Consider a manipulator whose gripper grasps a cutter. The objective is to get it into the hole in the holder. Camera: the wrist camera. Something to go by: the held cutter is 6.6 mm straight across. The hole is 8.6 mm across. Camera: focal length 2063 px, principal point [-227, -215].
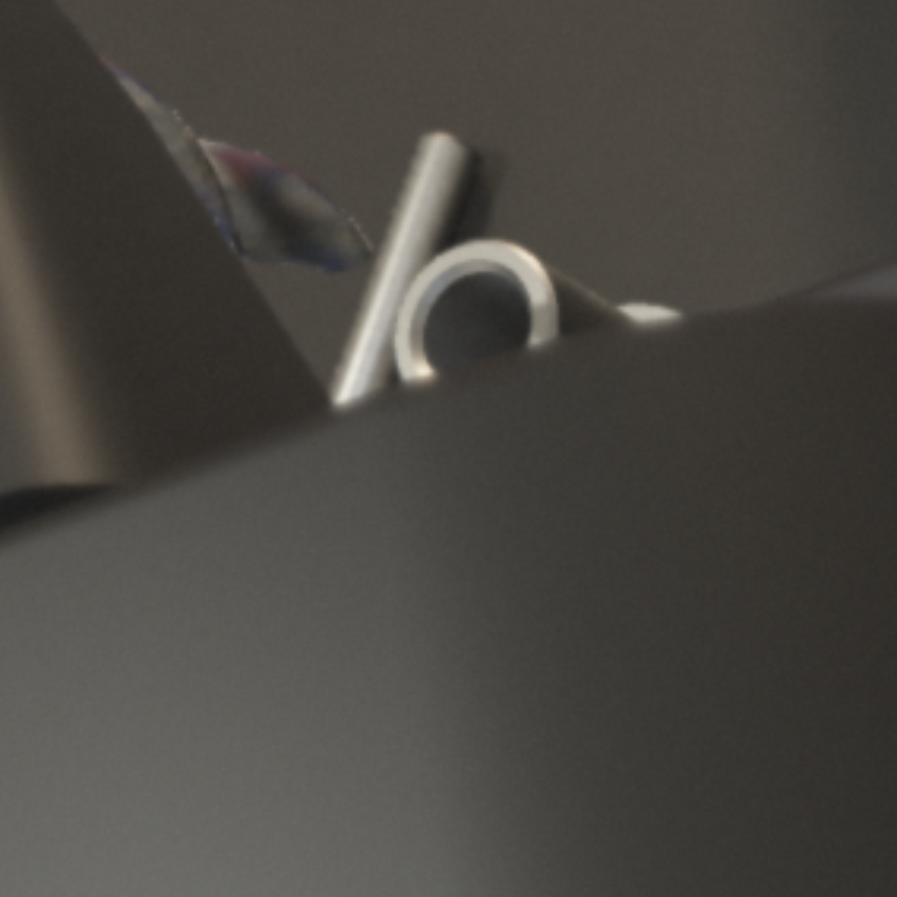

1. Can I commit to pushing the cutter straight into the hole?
Yes. It's lined up and straight, so push it straight in.
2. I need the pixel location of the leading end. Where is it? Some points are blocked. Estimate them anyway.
[331, 250]
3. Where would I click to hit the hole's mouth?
[469, 327]
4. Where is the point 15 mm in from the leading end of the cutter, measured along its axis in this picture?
[179, 163]
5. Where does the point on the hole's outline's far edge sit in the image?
[425, 302]
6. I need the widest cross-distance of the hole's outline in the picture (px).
124 px
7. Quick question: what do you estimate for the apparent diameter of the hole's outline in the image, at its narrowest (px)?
103 px
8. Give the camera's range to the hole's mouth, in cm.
15.5 cm
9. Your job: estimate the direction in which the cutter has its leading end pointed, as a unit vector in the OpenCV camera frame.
[0.75, 0.47, 0.46]
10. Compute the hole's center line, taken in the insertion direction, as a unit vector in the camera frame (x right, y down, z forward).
[0.75, 0.46, 0.46]
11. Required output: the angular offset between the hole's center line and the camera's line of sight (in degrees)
39.3°
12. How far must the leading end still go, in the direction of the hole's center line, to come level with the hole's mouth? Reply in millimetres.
15.0 mm
